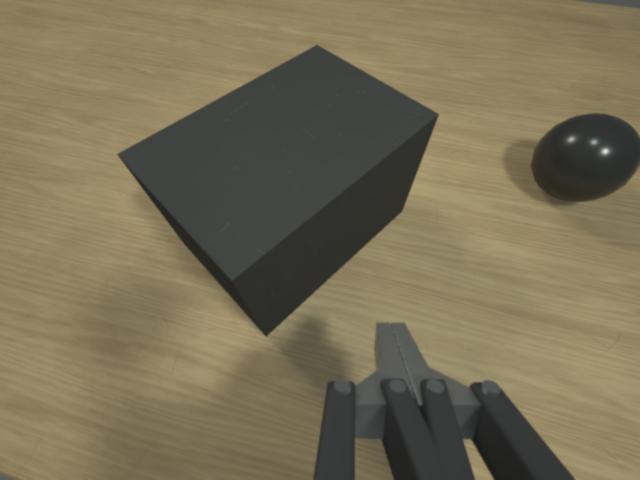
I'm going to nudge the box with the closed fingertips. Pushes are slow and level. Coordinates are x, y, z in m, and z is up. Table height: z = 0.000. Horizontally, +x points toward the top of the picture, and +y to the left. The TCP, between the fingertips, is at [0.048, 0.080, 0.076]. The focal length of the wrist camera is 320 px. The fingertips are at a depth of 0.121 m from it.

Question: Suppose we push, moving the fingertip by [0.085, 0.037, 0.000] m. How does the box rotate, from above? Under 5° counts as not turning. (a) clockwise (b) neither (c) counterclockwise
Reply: b

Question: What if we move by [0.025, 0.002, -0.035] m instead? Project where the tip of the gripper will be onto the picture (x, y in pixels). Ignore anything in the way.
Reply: [366, 302]

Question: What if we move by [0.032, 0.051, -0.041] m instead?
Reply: [273, 294]

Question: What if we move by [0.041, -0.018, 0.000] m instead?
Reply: [419, 241]

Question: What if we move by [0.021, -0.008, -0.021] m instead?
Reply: [393, 301]
